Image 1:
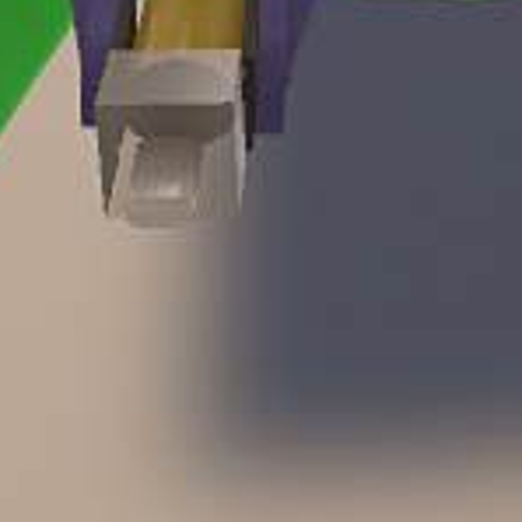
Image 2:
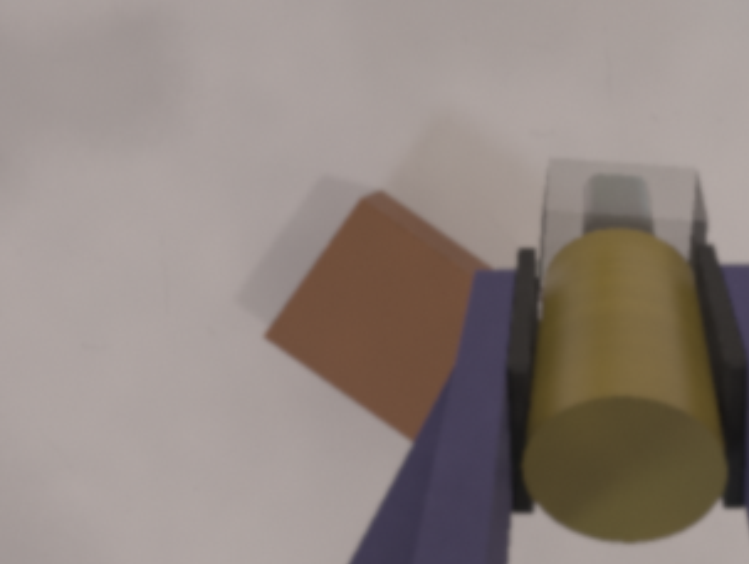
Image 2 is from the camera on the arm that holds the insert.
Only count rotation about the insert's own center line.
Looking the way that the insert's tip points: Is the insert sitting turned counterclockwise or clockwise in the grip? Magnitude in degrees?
5 deg clockwise
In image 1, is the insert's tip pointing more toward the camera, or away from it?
toward
